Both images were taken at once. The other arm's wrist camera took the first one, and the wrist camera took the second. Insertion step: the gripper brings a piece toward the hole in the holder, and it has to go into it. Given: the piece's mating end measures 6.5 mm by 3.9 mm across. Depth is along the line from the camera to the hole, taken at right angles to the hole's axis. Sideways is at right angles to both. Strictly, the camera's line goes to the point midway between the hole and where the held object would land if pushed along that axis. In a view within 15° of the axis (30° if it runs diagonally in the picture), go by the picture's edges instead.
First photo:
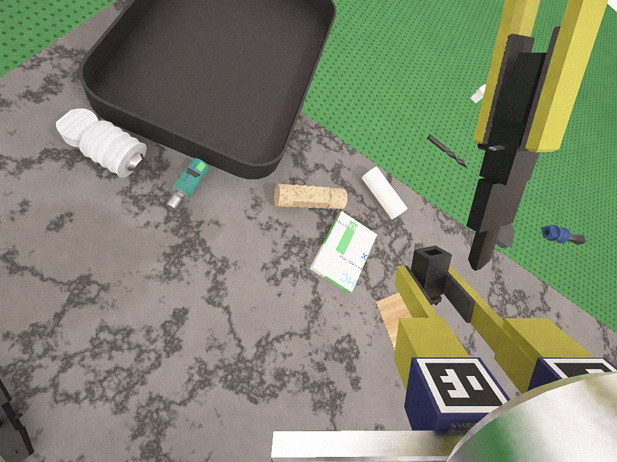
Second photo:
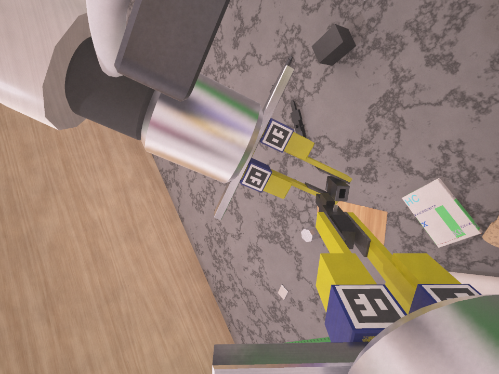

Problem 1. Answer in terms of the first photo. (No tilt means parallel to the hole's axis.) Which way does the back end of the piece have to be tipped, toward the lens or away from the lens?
Away from the lens

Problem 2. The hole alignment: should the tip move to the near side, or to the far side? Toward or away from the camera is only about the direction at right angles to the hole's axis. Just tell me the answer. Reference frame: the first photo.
far side

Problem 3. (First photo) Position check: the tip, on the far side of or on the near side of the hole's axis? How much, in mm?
10 mm to the near side

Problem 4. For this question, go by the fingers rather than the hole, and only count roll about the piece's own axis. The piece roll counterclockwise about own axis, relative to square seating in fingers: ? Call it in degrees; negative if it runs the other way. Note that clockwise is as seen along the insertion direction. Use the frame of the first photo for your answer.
0

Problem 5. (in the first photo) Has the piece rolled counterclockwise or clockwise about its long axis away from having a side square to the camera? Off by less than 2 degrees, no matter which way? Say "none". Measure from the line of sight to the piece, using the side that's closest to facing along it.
clockwise

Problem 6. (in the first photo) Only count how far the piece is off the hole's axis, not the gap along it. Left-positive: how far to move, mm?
15 mm

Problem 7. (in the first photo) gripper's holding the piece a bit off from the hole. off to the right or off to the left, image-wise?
to the right
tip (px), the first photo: (476, 268)
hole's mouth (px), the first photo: (433, 251)
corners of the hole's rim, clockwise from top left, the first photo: (422, 250), (435, 248), (443, 252), (430, 255)
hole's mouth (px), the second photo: (342, 193)
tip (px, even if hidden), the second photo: (317, 196)
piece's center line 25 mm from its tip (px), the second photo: (326, 208)
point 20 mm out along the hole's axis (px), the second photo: (354, 205)
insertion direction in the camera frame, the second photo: [-0.04, -0.34, 0.94]
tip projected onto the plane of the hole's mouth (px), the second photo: (316, 195)
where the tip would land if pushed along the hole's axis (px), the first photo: (475, 273)

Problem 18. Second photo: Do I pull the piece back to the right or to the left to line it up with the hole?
right

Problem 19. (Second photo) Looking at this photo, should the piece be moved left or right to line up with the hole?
It should be moved right.
